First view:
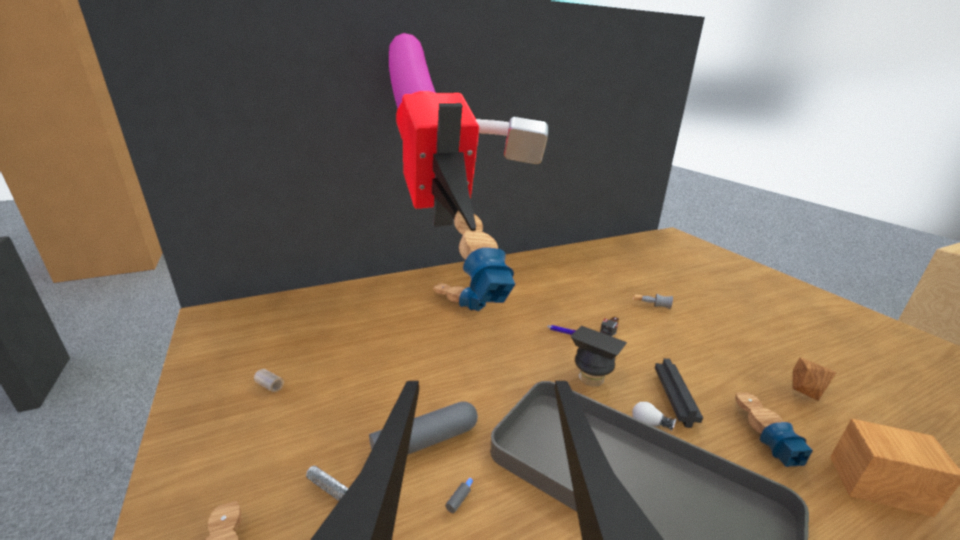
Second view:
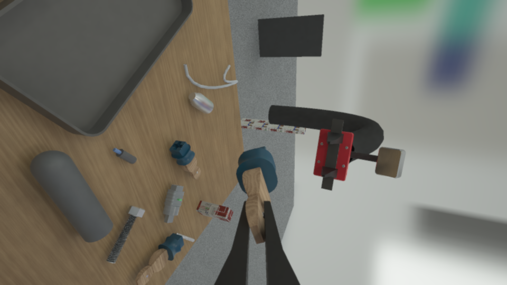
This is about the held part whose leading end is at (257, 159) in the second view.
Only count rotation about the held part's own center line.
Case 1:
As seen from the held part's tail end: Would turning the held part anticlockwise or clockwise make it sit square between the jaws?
Clockwise
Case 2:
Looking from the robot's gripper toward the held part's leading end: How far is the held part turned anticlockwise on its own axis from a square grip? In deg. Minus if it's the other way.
16
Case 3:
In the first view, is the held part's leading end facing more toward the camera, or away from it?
Toward
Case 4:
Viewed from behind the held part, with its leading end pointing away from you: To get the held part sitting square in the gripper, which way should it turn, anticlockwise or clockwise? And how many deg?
16° clockwise
